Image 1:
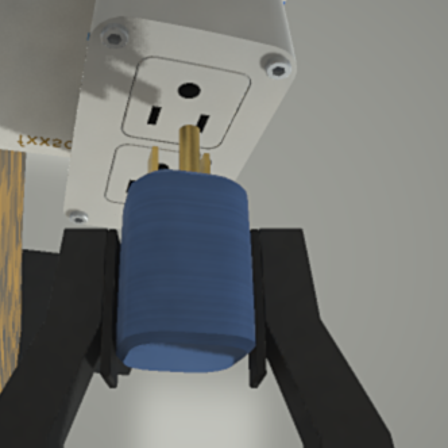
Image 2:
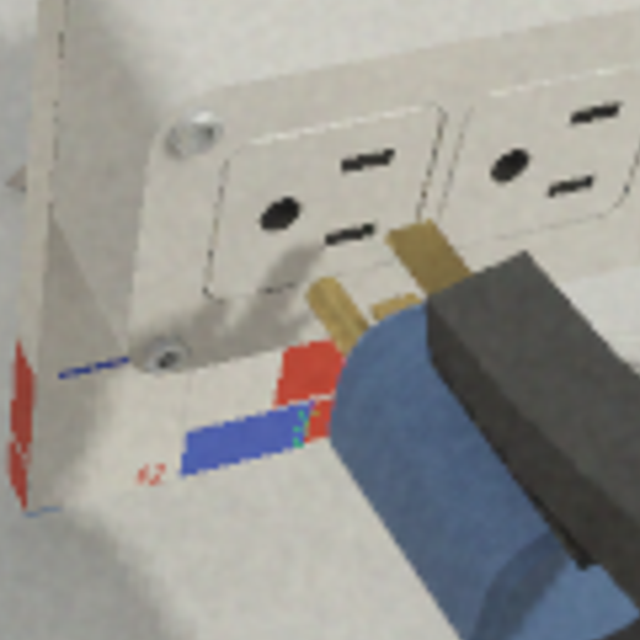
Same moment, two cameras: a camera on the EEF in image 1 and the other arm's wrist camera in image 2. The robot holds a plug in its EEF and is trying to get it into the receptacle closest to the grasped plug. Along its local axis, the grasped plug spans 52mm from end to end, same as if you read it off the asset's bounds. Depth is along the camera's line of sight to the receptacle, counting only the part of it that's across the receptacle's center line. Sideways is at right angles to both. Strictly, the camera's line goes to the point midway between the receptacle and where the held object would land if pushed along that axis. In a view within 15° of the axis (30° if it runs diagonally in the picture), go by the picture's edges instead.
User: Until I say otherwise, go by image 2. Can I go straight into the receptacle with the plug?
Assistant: Not yet. Swing the plug's rear end 3° to the left, pivoting on its tip. Then push it straight in.
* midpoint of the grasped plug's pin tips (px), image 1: (183, 143)
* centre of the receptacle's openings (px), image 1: (183, 106)
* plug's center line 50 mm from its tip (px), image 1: (183, 350)
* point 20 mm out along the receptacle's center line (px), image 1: (183, 169)
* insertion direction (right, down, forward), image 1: [-0.01, -0.89, 0.46]
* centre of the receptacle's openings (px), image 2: (322, 206)
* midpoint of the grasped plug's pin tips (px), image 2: (362, 275)
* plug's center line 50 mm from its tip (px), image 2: (581, 578)
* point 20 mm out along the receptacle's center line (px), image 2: (391, 316)
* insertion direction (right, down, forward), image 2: [-0.37, -0.73, 0.57]
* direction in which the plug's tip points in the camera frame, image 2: [-0.42, -0.71, 0.56]
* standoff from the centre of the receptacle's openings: 12.6 mm
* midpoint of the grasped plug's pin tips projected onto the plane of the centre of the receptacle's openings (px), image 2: (319, 207)
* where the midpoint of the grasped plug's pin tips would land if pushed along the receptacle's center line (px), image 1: (183, 105)
